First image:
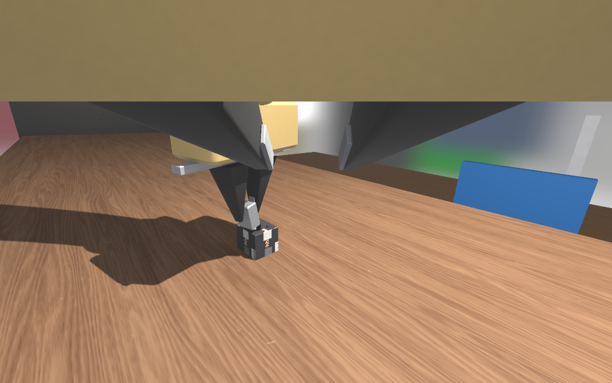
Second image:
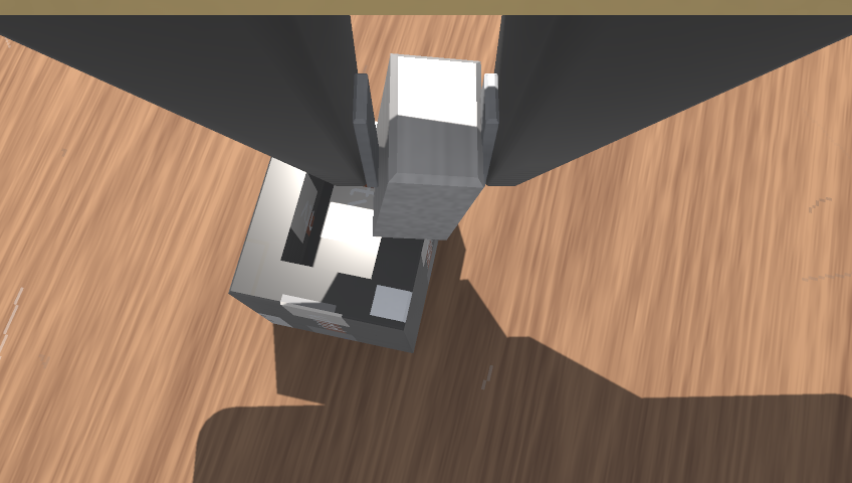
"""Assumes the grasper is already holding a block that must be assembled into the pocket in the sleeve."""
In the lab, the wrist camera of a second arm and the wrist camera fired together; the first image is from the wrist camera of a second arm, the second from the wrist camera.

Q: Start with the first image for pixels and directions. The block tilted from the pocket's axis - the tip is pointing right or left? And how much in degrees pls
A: Right, 9.3°

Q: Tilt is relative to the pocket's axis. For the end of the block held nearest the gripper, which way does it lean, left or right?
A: left

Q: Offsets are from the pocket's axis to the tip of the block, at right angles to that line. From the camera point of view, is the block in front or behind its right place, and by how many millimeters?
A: In front, 8.8 mm

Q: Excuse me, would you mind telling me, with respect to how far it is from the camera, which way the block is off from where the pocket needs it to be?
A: Too near the camera

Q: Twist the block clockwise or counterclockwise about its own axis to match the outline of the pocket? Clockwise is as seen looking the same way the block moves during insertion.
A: Clockwise

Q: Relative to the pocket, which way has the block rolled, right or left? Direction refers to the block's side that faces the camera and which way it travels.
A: Right

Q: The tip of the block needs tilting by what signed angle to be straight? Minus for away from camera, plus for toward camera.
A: +6.5°

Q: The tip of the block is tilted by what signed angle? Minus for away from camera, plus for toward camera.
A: -6.5°

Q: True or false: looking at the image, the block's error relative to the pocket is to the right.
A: False
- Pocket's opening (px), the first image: (257, 225)
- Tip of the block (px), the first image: (250, 225)
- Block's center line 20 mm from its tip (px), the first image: (246, 207)
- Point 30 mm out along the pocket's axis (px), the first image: (256, 196)
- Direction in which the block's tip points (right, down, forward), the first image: [0.10, 0.90, 0.43]
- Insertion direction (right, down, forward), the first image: [-0.03, 0.95, 0.30]
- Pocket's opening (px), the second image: (341, 210)
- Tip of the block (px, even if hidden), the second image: (409, 188)
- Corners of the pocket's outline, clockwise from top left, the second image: (313, 146), (399, 162), (370, 279), (280, 260)
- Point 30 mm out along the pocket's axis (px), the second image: (296, 115)
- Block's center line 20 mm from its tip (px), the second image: (432, 130)
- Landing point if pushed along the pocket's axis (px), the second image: (411, 198)
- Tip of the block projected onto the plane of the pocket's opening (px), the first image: (250, 230)

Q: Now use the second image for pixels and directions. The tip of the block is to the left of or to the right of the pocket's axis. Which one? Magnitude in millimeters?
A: Right, 10.7 mm
